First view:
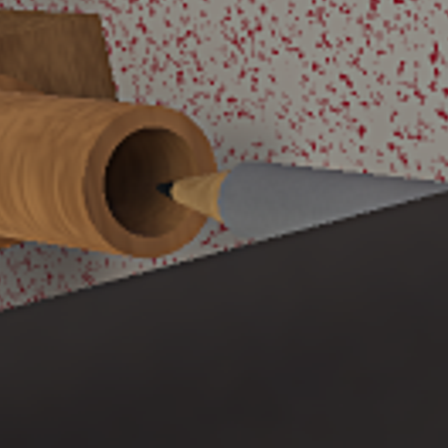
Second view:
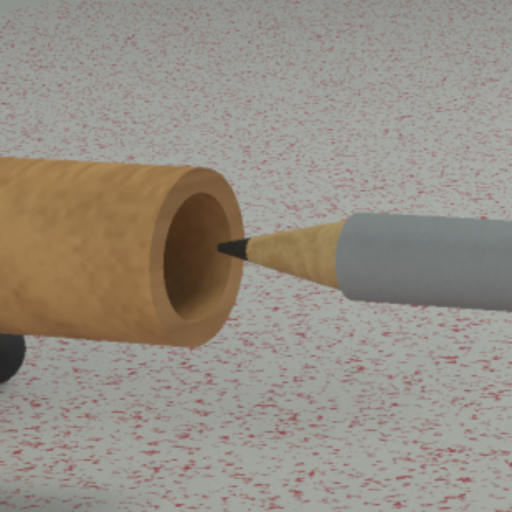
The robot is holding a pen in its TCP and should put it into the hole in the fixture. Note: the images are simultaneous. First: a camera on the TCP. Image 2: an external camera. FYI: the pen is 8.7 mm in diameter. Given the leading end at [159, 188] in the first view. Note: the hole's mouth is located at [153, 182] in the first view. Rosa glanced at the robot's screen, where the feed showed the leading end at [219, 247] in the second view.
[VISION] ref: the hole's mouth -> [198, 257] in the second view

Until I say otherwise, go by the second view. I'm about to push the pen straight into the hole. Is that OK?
Yes. It's lined up and straight, so push it straight in.
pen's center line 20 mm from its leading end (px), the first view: [279, 203]
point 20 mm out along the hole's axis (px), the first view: [271, 196]
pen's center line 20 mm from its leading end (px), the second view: [399, 259]
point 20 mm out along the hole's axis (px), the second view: [377, 269]
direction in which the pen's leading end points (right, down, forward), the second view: [-0.94, -0.03, 0.34]
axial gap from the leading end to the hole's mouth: 2.5 mm
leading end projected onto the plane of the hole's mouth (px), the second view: [197, 246]
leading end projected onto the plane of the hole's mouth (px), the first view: [145, 186]
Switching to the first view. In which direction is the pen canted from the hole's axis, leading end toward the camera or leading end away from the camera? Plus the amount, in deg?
0°
